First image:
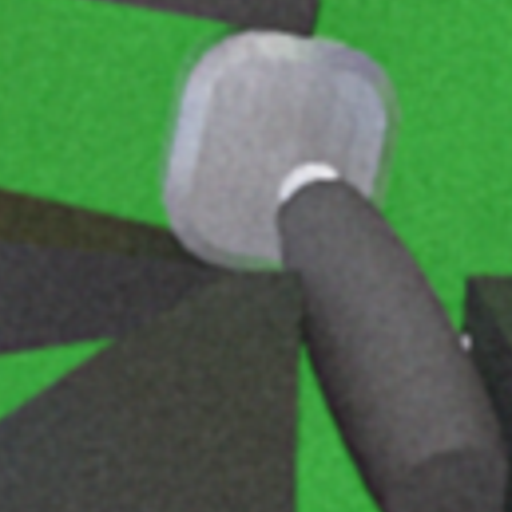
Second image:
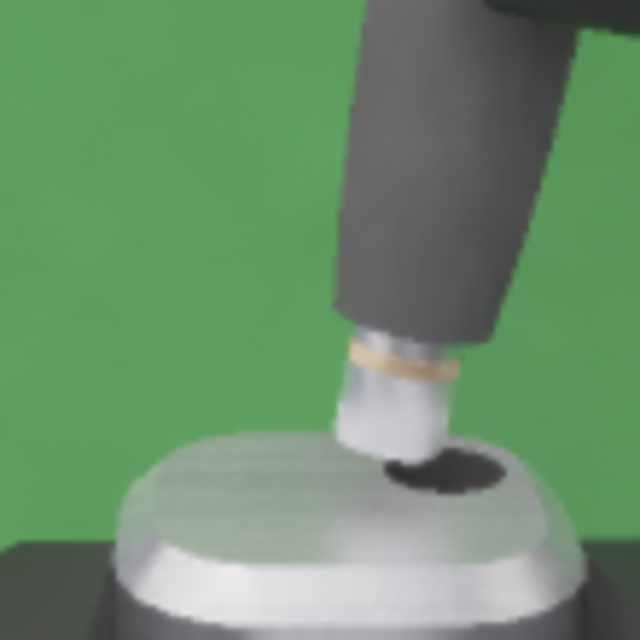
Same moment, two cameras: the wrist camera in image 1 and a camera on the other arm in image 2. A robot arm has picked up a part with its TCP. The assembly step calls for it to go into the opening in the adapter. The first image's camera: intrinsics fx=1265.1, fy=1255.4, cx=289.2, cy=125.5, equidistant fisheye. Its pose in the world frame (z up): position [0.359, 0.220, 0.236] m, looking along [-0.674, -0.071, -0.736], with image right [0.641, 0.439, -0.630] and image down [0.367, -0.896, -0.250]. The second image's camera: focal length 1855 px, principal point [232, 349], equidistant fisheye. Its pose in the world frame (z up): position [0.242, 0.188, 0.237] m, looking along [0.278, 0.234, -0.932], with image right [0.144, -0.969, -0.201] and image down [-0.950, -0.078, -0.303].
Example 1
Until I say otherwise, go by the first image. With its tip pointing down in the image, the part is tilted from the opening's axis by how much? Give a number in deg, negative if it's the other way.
-10
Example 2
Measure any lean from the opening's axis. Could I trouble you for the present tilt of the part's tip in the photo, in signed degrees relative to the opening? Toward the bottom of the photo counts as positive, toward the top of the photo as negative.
-10°
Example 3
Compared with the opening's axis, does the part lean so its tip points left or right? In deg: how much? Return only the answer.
0°
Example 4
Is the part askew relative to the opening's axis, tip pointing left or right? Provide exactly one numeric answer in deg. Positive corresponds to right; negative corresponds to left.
0
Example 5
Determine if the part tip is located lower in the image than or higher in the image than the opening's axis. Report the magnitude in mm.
higher, 3.7 mm
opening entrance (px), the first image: [308, 220]
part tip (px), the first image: [311, 191]
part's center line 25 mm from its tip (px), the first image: [356, 291]
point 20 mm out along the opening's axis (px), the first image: [344, 266]
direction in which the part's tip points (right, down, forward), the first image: [-0.15, -0.32, 0.93]
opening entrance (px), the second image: [444, 469]
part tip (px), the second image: [387, 442]
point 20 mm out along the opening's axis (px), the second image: [456, 148]
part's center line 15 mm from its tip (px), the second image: [436, 201]
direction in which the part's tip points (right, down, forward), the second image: [-0.17, 0.95, 0.28]
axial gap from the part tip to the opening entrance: 2.2 mm
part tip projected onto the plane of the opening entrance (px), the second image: [386, 475]
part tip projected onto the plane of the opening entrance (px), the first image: [308, 187]
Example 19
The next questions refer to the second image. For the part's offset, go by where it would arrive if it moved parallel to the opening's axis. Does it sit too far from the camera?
No.
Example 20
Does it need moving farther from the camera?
Yes.
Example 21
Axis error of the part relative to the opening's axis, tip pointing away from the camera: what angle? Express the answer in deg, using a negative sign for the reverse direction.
-3
